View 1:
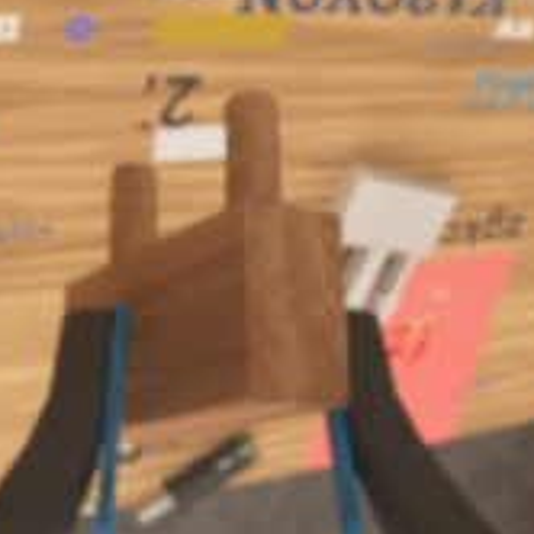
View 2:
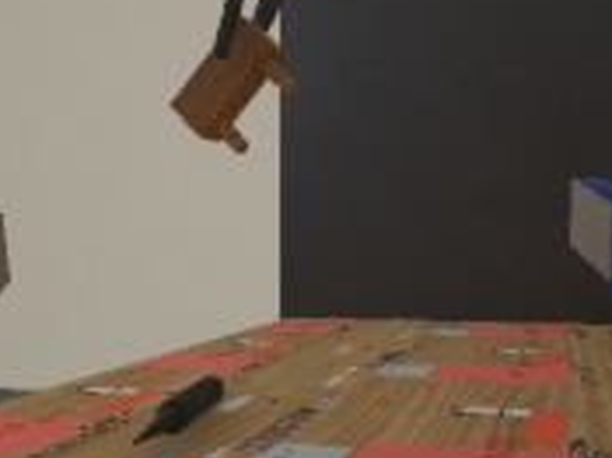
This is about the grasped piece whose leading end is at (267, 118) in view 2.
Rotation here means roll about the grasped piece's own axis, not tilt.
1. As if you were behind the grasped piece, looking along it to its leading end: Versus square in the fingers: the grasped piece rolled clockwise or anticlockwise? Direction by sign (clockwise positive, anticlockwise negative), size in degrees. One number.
30

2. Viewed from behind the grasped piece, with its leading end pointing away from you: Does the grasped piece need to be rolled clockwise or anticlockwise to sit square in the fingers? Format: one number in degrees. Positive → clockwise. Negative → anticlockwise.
-30

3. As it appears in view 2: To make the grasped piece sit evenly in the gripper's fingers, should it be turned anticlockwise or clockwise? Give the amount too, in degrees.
Clockwise, 30 deg

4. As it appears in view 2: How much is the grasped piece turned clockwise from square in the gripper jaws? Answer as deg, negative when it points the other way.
-30
